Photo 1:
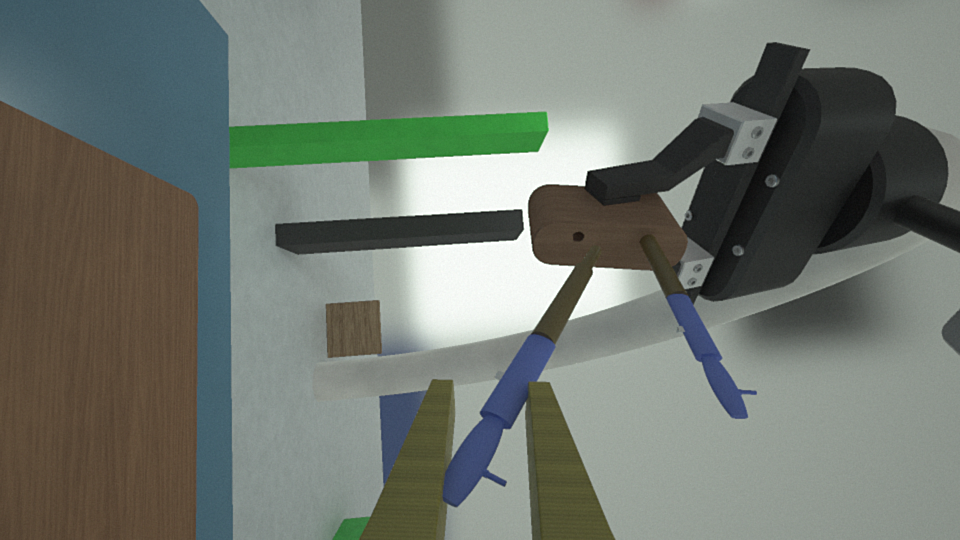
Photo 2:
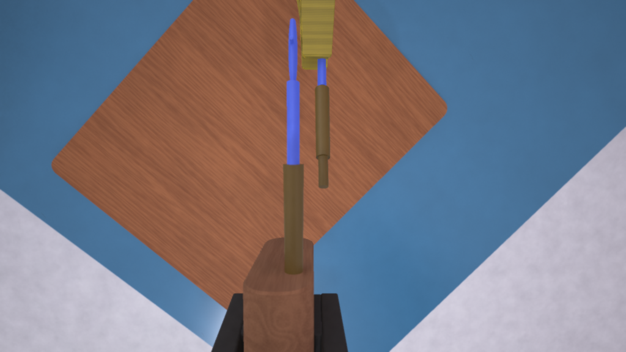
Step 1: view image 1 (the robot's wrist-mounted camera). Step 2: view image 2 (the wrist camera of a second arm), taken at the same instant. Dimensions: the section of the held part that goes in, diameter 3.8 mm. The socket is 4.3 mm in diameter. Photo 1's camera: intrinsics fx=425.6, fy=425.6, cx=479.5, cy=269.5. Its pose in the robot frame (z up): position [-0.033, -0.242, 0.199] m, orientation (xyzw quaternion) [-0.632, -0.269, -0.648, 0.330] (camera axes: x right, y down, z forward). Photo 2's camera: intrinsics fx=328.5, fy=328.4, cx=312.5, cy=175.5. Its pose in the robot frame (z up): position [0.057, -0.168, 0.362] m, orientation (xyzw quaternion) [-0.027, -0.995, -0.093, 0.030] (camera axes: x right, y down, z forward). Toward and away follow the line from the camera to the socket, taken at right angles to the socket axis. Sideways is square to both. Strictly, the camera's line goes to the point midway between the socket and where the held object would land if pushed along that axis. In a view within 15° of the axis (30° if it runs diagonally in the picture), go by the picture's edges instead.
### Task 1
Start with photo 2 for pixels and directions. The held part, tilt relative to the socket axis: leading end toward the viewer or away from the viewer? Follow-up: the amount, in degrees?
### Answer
toward, 27°
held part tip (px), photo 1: (595,250)
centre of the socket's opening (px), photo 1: (578,236)
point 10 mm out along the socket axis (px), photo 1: (582,252)
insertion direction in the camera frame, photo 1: [0.03, -0.60, 0.80]
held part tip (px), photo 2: (323,186)
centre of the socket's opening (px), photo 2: (297,247)
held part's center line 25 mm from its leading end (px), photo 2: (322,129)
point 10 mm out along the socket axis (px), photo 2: (297,221)
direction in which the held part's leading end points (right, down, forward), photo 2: [0.00, 0.92, -0.39]
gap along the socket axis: 23 mm
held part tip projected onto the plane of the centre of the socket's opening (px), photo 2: (323,247)
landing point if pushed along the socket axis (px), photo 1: (583,213)
